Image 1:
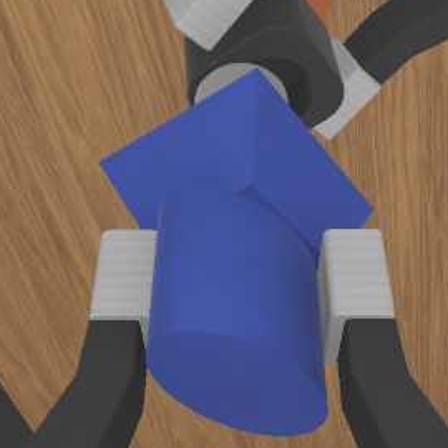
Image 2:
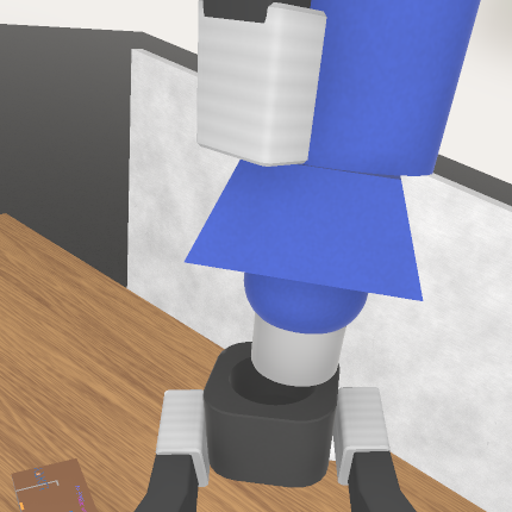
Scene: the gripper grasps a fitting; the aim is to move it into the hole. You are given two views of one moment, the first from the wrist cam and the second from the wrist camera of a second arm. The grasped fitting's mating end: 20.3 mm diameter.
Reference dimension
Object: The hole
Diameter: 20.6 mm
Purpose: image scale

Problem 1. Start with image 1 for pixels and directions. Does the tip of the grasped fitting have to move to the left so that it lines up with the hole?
No
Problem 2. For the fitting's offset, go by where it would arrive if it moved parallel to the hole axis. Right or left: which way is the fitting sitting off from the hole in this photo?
left
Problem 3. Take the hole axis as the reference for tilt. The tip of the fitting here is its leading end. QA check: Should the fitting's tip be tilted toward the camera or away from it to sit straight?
The tip should be tilted 2° toward the camera.
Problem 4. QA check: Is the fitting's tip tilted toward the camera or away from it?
The tip is tilted 2° away from the camera.
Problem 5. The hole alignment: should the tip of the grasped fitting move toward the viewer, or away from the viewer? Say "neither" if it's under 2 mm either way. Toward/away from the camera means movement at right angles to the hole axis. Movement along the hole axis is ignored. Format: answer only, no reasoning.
neither
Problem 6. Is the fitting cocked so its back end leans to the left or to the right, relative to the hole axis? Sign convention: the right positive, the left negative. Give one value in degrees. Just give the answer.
-5
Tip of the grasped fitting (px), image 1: (241, 100)
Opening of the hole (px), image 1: (267, 96)
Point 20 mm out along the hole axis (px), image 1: (279, 160)
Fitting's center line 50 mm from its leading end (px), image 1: (242, 282)
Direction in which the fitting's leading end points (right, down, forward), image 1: [0.00, -0.79, 0.61]
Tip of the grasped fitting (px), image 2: (293, 363)
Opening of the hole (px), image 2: (274, 377)
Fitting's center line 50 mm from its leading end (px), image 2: (332, 112)
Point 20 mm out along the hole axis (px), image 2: (276, 296)
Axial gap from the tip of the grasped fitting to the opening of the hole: 1 mm
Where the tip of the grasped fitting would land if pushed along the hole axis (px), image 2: (293, 368)
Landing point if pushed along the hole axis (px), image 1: (240, 96)
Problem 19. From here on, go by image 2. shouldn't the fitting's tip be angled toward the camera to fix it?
no
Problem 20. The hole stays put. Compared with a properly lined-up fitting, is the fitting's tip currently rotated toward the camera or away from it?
The tip is rotated 3° toward the camera.
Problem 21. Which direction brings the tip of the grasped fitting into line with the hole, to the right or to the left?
Left
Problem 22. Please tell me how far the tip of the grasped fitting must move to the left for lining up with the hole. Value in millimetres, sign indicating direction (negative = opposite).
4
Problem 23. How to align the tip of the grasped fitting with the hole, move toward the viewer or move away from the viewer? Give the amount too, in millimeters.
Toward, 4 mm
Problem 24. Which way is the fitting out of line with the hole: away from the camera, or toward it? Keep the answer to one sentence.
It is out of line away from the camera.
